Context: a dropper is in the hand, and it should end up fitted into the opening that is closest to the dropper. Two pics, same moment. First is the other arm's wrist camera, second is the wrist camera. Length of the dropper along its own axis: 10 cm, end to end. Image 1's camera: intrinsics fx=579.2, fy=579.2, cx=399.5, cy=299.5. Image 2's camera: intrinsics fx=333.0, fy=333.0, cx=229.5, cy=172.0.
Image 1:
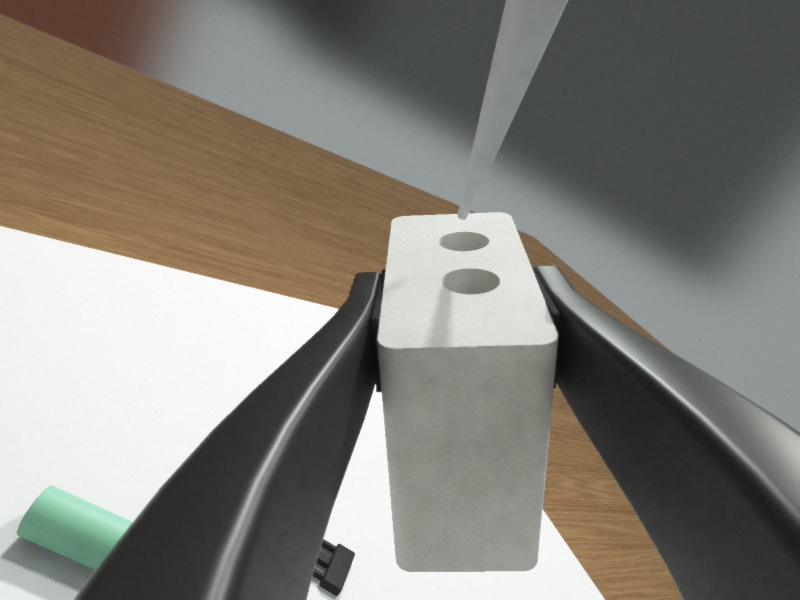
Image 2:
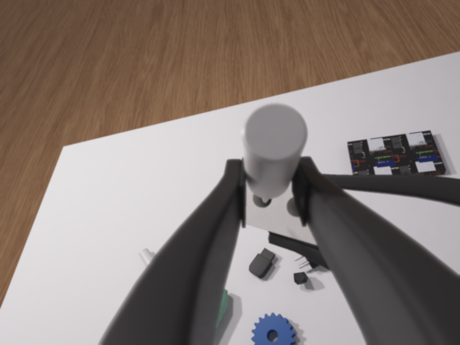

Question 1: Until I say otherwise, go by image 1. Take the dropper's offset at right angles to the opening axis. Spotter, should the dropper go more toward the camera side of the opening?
No

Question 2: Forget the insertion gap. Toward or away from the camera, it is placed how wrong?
Too much toward the camera

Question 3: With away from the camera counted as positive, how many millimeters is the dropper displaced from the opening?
-4.3 mm

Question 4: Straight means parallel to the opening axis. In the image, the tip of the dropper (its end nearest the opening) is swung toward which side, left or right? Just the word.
left

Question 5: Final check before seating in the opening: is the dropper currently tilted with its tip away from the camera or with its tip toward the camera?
It is tilted with its tip 14° away from the camera.

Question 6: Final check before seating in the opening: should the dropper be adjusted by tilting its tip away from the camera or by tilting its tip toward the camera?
It should be adjusted by tilting its tip 14° toward the camera.

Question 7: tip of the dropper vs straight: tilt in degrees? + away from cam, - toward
+14°
